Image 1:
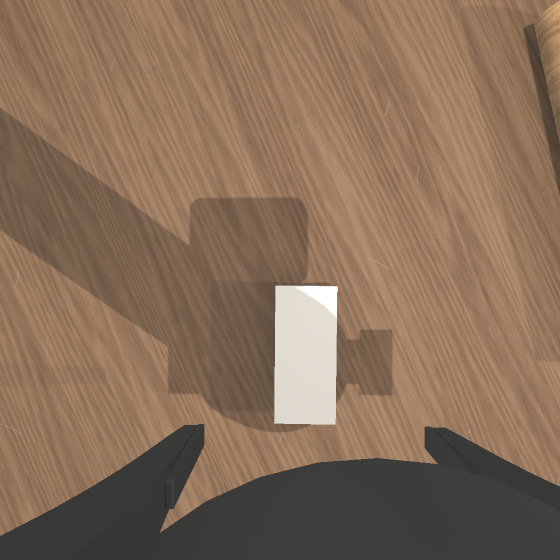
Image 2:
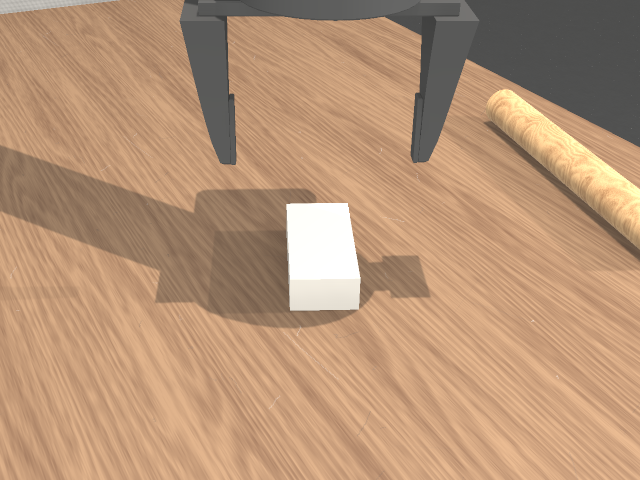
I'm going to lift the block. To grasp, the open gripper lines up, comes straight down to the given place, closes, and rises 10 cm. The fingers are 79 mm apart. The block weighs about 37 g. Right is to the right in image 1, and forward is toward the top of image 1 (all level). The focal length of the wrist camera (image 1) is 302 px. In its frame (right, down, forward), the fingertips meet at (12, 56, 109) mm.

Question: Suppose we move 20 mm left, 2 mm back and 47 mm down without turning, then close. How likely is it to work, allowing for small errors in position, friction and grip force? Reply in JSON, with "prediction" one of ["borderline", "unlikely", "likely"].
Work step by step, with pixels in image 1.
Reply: Open fingertips: (190, 389) and (343, 390)
Their height above the table: 20 mm
Way in: clear.
Between the pads: nothing. They close 3 mm short of it.
Answer: {"prediction": "unlikely"}

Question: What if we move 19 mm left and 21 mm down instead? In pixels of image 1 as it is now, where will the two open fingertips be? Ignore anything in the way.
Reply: (175, 408) and (357, 409)

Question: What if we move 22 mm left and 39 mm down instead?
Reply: (182, 392) and (342, 393)

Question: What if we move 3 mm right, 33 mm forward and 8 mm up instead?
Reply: (206, 350) and (445, 351)

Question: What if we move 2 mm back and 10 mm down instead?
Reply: (211, 426) and (412, 428)
